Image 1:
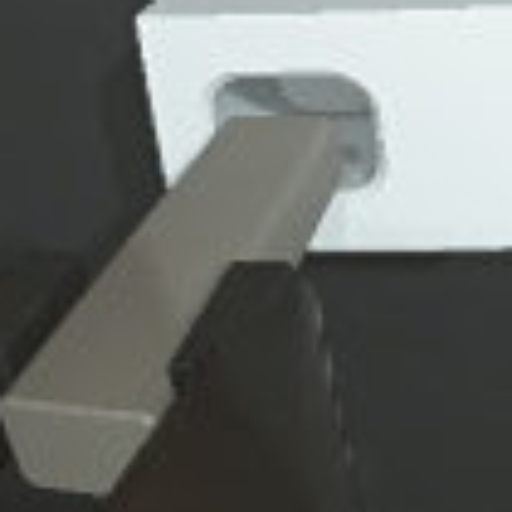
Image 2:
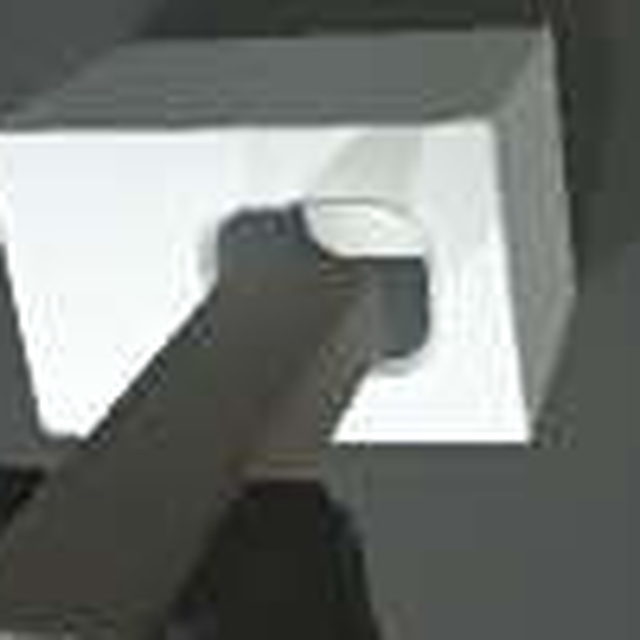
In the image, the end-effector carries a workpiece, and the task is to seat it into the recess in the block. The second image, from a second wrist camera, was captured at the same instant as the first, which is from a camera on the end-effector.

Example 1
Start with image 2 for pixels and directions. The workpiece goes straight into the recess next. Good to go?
Yes. It's lined up and straight, so guide it straight in.
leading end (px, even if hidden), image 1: [284, 149]
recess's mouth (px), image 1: [291, 139]
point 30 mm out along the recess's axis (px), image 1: [222, 244]
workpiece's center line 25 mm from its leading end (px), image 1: [225, 237]
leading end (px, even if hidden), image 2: [310, 301]
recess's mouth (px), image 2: [317, 289]
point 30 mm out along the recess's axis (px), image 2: [222, 424]
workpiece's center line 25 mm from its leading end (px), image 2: [231, 413]
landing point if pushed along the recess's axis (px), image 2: [318, 289]
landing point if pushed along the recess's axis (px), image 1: [290, 140]
